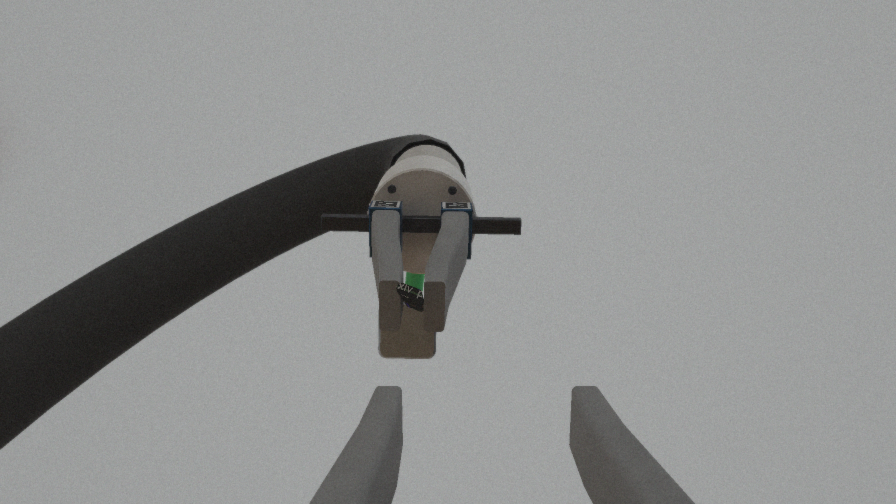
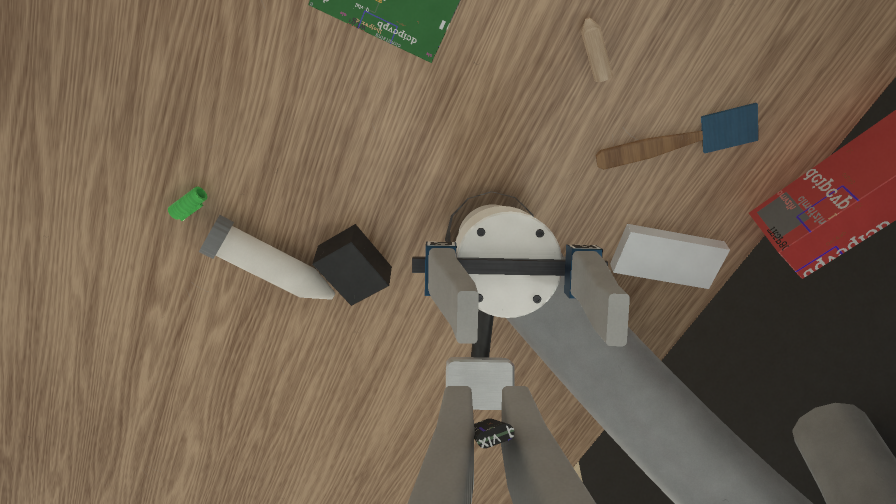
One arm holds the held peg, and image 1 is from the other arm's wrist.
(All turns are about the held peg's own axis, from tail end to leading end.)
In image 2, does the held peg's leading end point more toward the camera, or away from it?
away
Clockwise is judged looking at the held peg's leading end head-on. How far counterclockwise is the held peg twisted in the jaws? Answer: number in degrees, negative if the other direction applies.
-20
